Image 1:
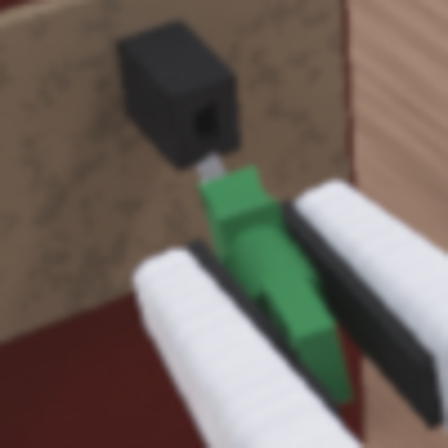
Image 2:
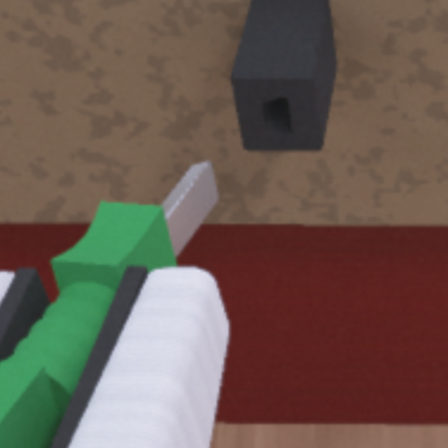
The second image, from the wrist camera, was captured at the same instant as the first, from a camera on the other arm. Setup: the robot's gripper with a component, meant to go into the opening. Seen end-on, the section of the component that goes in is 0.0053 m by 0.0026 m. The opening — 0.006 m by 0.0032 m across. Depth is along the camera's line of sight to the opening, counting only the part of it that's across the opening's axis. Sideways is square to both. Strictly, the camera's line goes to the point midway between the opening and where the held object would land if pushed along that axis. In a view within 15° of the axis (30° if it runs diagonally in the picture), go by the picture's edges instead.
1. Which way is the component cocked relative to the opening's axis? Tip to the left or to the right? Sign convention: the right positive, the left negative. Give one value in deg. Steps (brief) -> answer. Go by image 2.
Tip at (204, 179)
30 mm back along its center line: (69, 357)
If it were straight, that would be at (144, 403)
The difference has a component of 83.4 px to the left
At about 10.89 px/mm, that's 83.4 / 10.89 = 7.7 mm
Its tail end leans asin(7.7 / 30) = 15° that way, so its tip points to the right
Answer: +15
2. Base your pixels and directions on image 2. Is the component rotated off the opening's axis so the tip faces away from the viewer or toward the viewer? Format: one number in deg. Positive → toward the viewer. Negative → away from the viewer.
-6
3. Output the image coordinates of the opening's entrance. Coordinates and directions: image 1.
(206, 123)
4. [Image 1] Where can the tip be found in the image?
(210, 174)
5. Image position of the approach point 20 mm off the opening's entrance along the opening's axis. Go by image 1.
(281, 201)
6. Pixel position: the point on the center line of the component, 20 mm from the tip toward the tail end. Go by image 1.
(251, 245)
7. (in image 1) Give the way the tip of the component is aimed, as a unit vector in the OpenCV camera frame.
[-0.30, -0.40, 0.87]
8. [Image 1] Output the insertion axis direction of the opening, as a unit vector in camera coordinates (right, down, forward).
[-0.51, -0.50, 0.70]
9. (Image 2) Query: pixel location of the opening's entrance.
(277, 115)
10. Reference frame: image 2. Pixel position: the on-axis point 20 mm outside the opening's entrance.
(249, 239)
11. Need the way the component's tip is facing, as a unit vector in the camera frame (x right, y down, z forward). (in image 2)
[0.22, -0.46, 0.86]
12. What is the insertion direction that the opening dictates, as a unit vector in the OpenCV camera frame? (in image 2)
[0.01, -0.63, 0.78]
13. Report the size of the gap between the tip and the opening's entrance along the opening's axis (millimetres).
12.9
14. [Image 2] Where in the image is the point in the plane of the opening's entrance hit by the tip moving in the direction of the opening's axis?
(225, 102)
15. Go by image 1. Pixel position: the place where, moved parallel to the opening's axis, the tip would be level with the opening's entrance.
(164, 124)
